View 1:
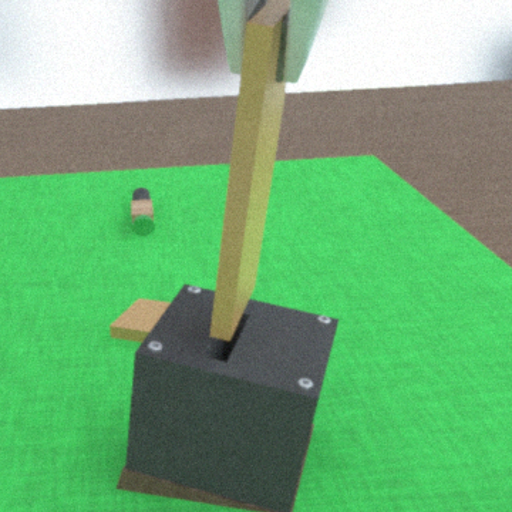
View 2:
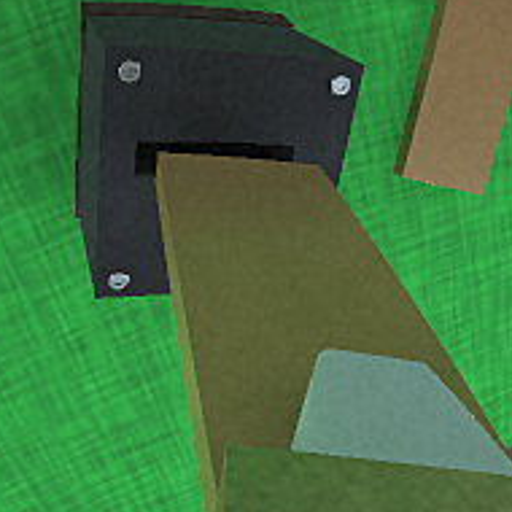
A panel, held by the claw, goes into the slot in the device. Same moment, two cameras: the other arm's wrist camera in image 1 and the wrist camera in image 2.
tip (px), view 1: (233, 310)
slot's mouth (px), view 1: (227, 334)
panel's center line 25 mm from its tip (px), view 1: (241, 249)
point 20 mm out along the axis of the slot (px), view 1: (236, 284)
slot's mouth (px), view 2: (216, 158)
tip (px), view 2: (238, 171)
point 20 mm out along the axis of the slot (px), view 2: (240, 191)
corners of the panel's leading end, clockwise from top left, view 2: (158, 152), (319, 165), (313, 192), (155, 181)
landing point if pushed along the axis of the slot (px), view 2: (228, 159)
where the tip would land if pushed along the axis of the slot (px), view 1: (230, 330)
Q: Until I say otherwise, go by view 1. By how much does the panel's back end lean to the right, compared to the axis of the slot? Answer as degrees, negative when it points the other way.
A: -1
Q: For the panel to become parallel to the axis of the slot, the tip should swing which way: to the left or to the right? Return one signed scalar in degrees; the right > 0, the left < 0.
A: -1
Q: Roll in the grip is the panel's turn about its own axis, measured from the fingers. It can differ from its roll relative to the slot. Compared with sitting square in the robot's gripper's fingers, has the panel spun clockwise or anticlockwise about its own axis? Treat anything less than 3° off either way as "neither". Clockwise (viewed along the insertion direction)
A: neither
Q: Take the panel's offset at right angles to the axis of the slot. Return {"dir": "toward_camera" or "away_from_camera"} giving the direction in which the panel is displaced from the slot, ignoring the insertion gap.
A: {"dir": "away_from_camera"}
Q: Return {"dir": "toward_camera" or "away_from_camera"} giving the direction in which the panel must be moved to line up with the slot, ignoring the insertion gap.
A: {"dir": "toward_camera"}
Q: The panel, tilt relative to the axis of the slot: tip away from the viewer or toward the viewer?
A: away
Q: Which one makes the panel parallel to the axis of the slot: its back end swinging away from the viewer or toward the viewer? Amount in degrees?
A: 7° away
